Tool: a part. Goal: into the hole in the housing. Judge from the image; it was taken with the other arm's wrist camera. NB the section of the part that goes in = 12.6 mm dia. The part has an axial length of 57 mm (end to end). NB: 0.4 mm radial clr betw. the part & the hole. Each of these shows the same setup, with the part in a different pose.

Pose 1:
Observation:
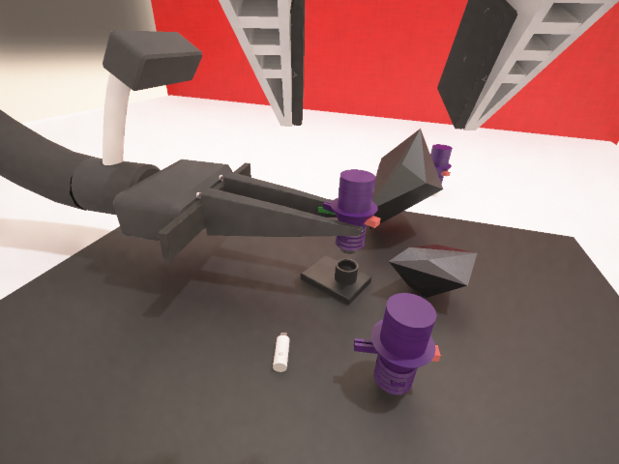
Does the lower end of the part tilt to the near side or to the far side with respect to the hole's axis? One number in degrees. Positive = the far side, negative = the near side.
0
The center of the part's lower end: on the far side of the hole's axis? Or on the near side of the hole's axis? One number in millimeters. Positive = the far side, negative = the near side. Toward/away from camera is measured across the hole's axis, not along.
-0.1
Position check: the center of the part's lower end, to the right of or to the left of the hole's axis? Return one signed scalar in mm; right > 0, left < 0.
-0.2

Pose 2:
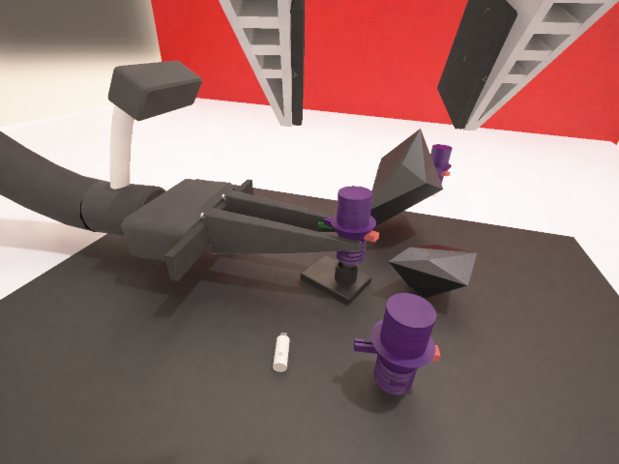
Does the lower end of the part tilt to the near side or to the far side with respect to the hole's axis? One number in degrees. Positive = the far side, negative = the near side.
0
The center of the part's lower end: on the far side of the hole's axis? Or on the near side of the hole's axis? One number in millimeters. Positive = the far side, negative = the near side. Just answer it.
-0.1
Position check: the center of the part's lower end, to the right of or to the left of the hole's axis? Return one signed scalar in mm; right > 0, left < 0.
2.0

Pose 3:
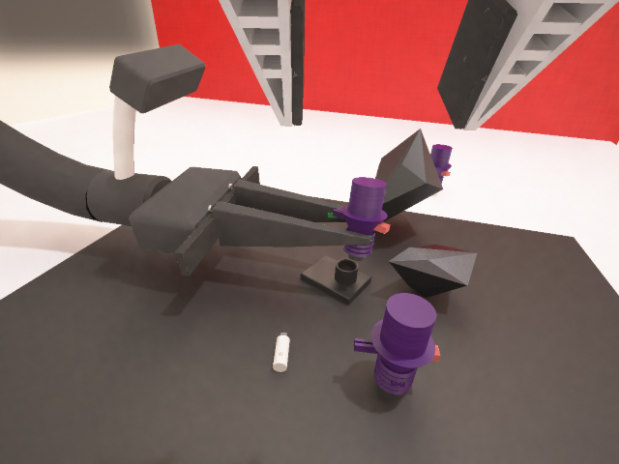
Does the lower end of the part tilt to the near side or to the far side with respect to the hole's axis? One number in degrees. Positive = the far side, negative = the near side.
-6
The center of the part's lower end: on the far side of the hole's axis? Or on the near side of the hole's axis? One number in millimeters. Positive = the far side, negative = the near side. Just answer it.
-0.4
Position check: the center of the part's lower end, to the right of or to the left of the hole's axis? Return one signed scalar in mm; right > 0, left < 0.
6.0

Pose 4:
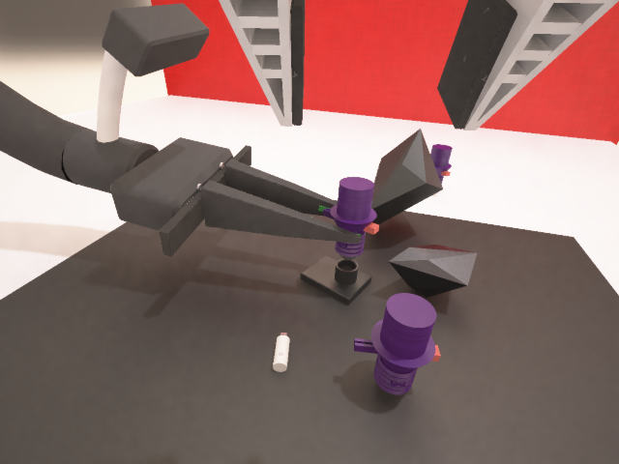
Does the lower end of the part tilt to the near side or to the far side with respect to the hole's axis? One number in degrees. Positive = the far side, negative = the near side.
0
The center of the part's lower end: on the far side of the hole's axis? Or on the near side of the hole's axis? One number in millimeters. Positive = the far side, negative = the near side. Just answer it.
0.0
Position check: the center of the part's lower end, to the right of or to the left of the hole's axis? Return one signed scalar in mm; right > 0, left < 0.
-0.1

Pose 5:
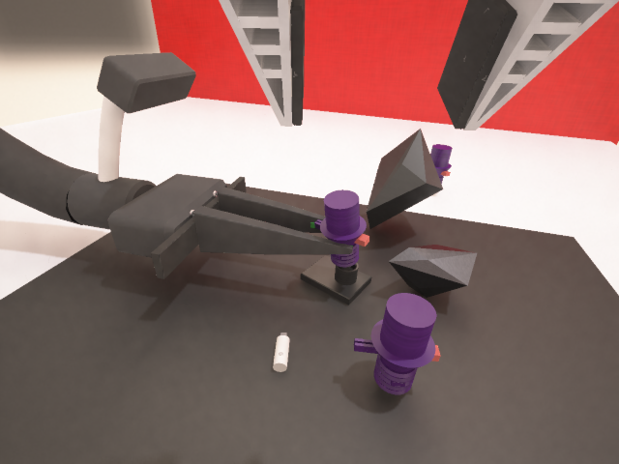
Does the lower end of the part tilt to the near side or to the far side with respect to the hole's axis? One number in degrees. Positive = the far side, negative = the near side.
9
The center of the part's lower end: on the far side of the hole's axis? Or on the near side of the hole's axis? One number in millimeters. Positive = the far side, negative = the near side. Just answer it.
0.3
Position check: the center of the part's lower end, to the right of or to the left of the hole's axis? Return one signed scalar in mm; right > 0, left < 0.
-1.6

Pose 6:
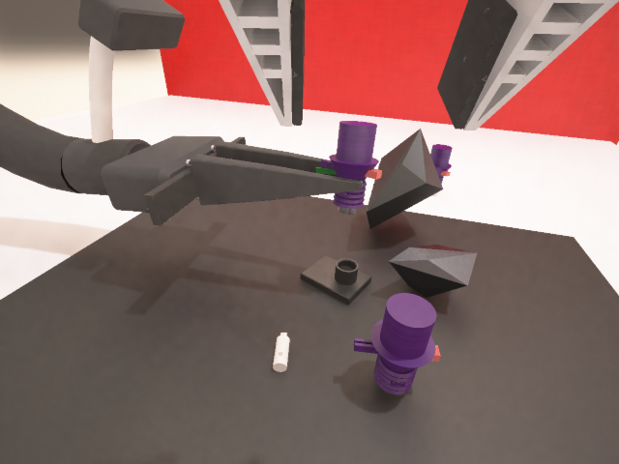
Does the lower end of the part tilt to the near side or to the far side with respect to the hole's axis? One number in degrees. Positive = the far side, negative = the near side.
-6
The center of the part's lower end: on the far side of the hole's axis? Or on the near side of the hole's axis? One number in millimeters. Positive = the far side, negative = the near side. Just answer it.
-0.9
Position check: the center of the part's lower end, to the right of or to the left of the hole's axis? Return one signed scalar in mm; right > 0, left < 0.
-4.2

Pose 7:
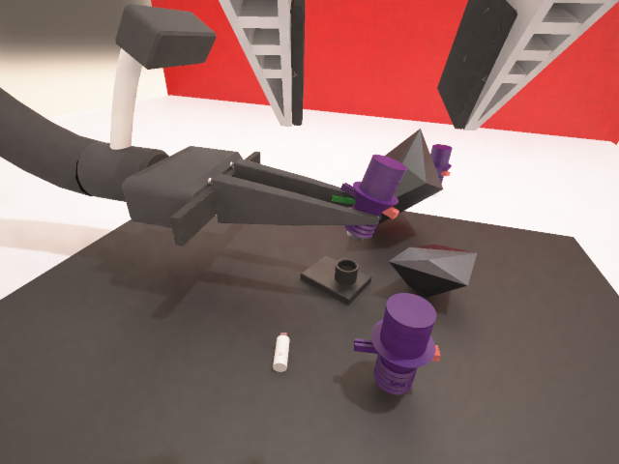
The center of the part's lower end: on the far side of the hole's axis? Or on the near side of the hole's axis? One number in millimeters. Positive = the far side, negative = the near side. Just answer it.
-0.1
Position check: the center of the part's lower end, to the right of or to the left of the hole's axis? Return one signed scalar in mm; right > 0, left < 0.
3.4
